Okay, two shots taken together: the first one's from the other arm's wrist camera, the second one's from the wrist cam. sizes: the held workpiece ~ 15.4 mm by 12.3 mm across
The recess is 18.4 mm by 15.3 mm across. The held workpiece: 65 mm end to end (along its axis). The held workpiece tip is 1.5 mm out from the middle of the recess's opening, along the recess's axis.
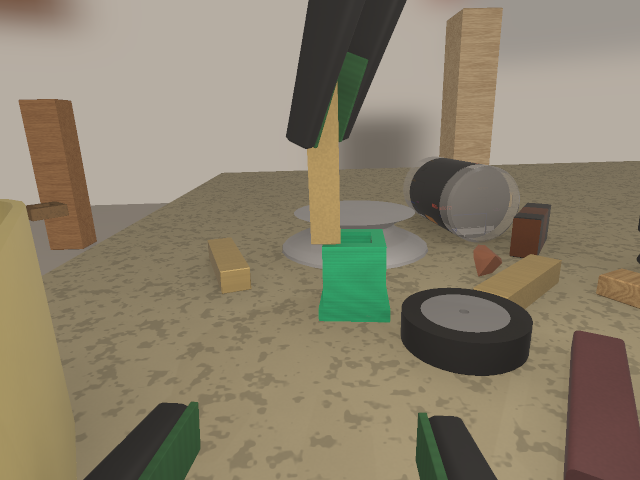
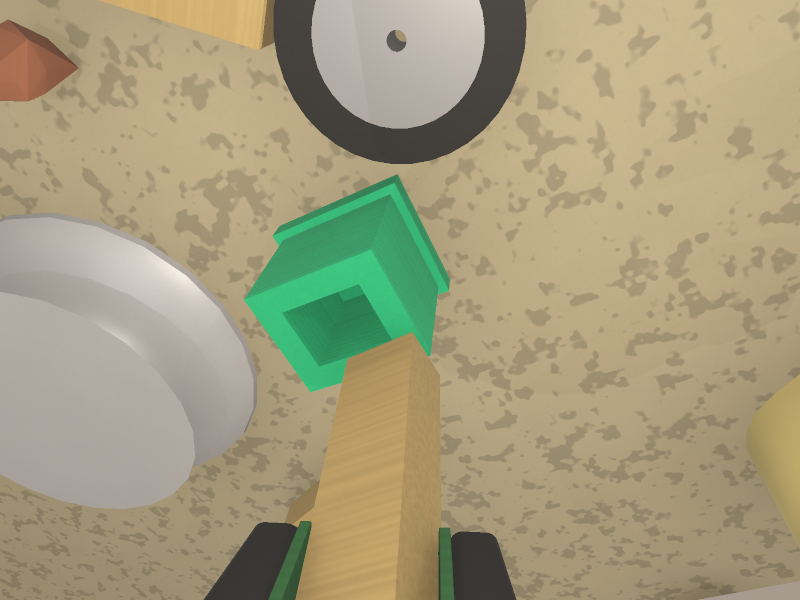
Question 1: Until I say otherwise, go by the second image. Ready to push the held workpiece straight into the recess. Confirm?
Not yet. Swing the held workpiece's back end 3 degrees left and 2 degrees farther from the camera, pivoting on its tip. Turn it 3 degrees clockwise, as seen from its back end. Shift the held workpiece 13 mm left and 5 mm closer to the camera. Then push it straight in.

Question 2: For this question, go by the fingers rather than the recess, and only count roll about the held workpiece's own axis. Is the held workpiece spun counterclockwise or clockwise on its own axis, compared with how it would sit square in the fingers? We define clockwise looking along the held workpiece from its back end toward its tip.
Counterclockwise

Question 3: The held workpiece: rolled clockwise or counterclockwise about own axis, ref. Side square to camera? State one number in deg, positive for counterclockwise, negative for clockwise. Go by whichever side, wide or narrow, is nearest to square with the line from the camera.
34
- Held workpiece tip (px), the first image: (326, 238)
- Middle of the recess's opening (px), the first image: (354, 237)
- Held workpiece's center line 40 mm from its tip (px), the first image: (323, 145)
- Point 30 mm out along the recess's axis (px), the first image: (354, 170)
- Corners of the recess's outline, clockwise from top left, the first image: (338, 232), (370, 232), (372, 243), (336, 243)
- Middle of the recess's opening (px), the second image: (337, 327)
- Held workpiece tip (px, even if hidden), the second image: (393, 365)
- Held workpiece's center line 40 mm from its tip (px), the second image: (376, 534)
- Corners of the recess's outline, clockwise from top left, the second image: (281, 312), (358, 284), (393, 342), (319, 366)
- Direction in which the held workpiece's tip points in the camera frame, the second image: [0.07, -0.52, 0.85]
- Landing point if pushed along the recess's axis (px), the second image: (394, 361)
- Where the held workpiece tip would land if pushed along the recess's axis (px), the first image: (326, 241)

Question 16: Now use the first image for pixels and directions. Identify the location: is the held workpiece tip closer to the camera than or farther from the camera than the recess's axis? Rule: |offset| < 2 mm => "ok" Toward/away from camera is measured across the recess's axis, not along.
Closer

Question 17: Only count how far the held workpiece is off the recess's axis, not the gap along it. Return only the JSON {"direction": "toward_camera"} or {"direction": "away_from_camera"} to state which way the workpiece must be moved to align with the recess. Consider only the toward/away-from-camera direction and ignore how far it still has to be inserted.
{"direction": "away_from_camera"}
